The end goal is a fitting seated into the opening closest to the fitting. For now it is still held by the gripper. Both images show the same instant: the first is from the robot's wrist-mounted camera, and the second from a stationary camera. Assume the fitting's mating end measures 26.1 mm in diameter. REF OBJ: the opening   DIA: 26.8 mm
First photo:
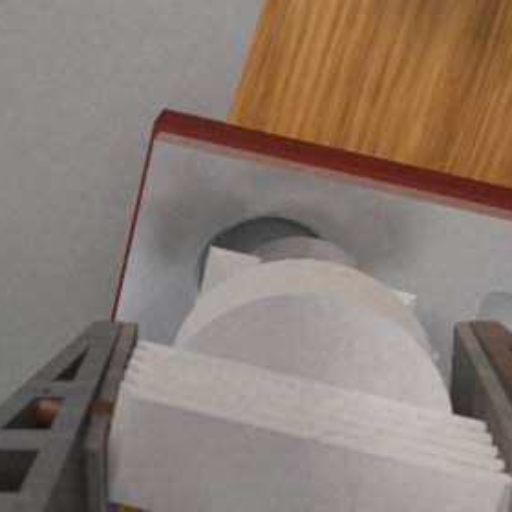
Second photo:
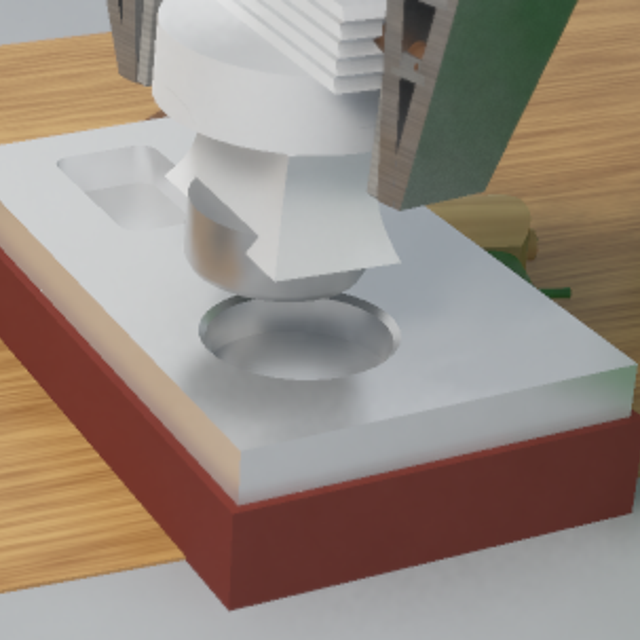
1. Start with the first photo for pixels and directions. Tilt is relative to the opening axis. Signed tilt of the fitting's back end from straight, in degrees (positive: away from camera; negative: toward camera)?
+2°
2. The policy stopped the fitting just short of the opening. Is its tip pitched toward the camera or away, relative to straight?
Its tip is pitched toward the camera.
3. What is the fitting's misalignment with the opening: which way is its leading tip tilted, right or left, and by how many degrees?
Right, 3 degrees
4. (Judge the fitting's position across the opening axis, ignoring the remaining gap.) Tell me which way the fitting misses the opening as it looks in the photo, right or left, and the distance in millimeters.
Right, 5 millimeters
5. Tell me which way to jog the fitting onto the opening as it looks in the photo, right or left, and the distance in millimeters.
Left, 5 millimeters
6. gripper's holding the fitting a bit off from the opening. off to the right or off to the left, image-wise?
to the right
